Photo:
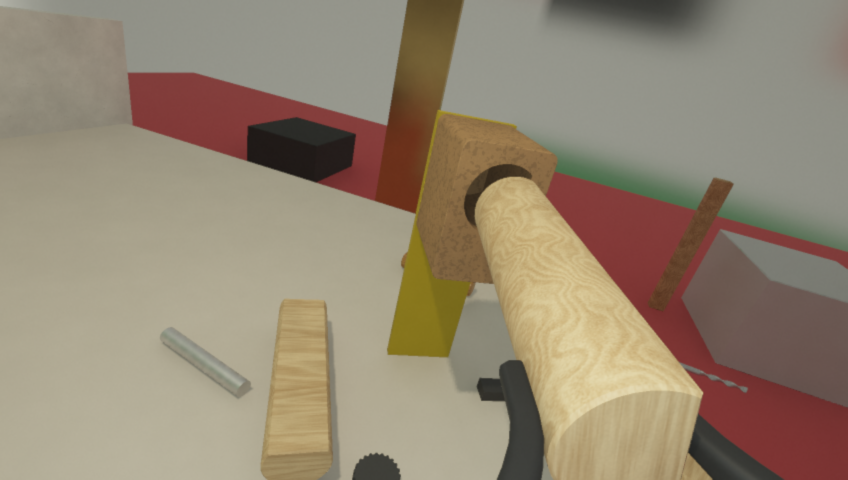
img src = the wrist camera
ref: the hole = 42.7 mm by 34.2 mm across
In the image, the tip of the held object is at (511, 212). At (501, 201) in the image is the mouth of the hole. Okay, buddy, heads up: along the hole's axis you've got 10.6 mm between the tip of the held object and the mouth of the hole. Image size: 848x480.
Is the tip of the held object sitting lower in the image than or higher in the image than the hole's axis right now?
Lower
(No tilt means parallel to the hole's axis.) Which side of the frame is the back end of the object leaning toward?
Left
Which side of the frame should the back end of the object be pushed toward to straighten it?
Right
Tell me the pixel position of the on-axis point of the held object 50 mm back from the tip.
(534, 255)
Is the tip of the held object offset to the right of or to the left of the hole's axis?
Right
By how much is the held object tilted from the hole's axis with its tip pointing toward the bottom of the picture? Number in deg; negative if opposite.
2
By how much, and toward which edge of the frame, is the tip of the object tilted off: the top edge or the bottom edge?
2° toward the bottom edge
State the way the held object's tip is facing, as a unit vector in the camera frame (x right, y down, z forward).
[0.00, -0.43, 0.90]
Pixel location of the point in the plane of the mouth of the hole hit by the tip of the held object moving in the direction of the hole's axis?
(505, 204)
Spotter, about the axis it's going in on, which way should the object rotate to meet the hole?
Clockwise
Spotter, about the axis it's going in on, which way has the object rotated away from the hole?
Counterclockwise
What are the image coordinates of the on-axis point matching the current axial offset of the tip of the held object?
(508, 209)
